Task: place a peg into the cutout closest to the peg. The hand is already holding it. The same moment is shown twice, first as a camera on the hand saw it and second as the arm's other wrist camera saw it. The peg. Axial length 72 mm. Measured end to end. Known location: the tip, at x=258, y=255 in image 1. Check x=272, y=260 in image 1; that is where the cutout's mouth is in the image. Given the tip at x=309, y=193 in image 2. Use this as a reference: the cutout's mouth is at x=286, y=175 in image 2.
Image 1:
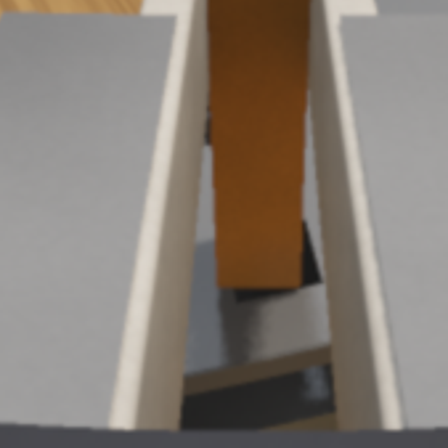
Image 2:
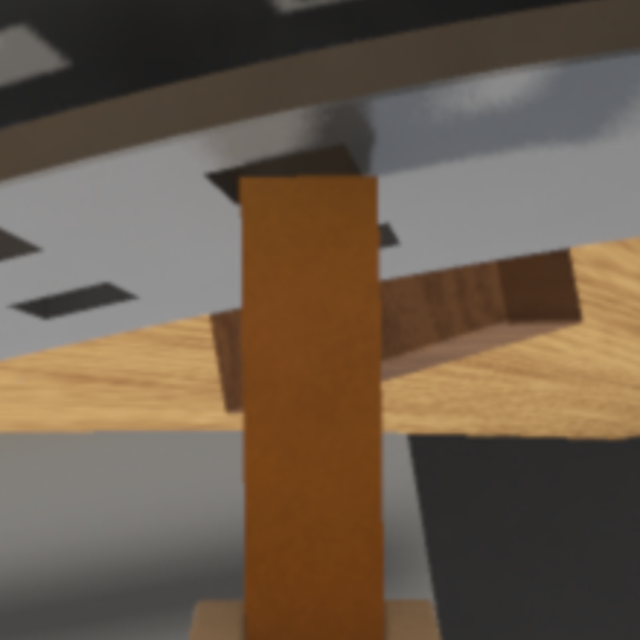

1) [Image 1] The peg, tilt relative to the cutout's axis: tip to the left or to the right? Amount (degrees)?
left, 8.9°
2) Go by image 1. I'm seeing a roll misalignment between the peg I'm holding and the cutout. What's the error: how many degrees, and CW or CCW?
9.8° CW
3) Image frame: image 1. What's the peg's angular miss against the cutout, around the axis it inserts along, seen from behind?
9.8 degrees clockwise
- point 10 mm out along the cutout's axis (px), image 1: x=261, y=215
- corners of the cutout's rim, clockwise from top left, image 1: x=223, y=237, x=305, y=218, x=323, y=283, x=236, y=303
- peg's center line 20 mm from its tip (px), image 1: x=258, y=156
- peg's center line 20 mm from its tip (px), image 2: x=312, y=423
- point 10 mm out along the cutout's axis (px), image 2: x=306, y=286
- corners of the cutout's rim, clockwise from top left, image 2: x=202, y=174, x=344, y=143, x=364, y=178, x=235, y=205
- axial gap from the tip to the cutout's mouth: 2 mm
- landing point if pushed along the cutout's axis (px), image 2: x=305, y=171
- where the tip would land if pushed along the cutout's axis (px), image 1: x=260, y=264
